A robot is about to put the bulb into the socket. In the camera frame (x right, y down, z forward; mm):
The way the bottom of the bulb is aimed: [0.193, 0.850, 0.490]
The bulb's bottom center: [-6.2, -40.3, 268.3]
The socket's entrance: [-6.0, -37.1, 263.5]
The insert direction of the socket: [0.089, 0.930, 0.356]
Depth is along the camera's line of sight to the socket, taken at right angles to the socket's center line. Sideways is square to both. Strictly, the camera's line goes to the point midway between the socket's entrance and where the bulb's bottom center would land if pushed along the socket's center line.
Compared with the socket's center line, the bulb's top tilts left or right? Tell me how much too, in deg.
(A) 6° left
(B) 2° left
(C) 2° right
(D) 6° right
A
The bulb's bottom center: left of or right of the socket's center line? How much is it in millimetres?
0 mm
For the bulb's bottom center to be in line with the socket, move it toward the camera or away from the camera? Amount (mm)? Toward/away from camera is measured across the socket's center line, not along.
Toward, 6 mm
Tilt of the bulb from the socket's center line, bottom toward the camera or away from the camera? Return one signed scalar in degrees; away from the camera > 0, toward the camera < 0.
+9
